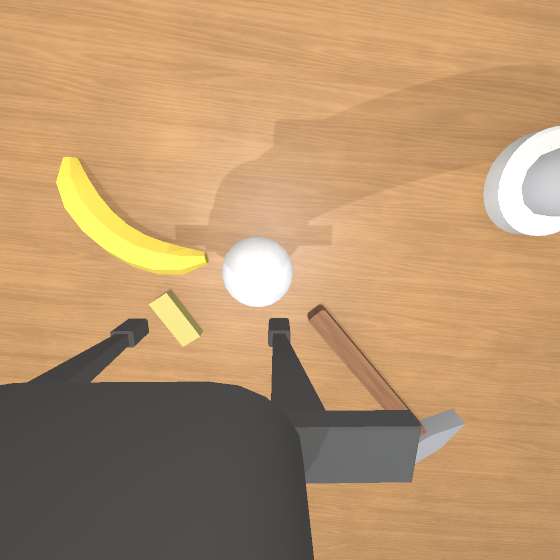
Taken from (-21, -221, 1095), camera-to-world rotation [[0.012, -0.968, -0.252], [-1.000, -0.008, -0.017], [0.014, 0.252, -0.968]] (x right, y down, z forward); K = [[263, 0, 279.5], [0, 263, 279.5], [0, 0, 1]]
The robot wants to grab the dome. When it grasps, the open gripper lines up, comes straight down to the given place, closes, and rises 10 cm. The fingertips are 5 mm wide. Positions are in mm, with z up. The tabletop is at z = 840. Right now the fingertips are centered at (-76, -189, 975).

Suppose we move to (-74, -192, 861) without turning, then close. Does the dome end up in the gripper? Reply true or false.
false

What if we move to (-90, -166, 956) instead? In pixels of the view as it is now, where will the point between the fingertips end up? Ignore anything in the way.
(179, 334)

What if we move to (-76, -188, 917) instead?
(228, 291)

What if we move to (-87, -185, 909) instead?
(226, 302)

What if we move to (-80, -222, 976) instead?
(277, 333)

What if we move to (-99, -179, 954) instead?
(203, 346)

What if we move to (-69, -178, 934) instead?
(207, 288)

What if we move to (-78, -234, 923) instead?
(294, 296)
